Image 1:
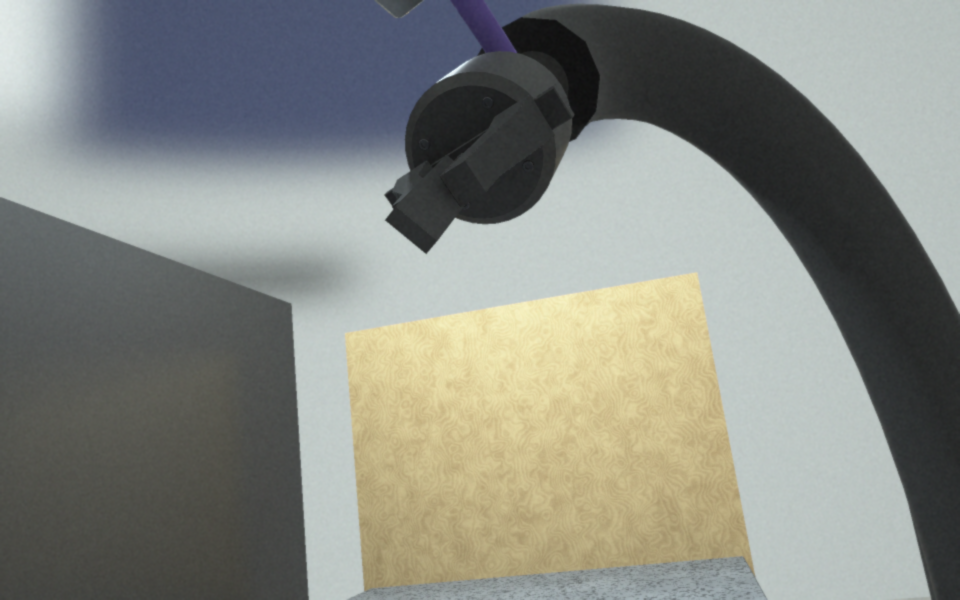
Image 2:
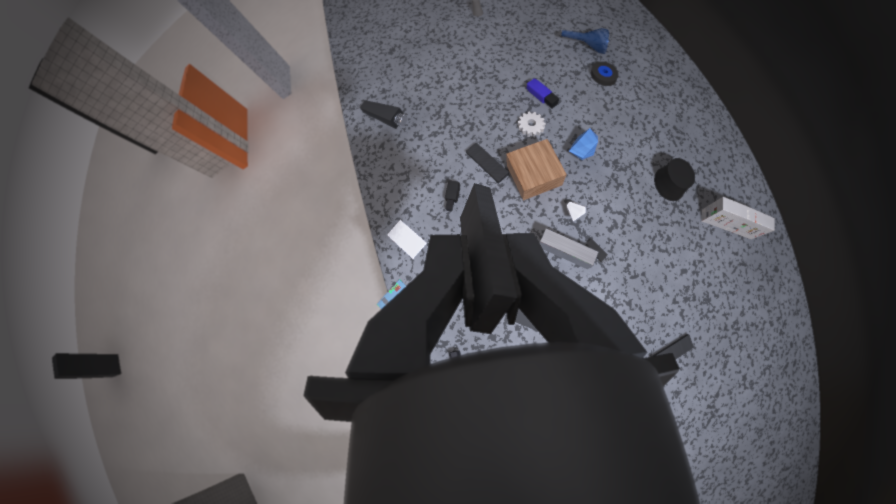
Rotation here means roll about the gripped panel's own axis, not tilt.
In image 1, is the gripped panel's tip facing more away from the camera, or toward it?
toward
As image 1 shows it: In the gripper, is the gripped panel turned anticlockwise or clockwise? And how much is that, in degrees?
anticlockwise, 18°
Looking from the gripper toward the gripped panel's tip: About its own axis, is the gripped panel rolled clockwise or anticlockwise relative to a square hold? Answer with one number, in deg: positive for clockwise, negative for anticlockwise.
18
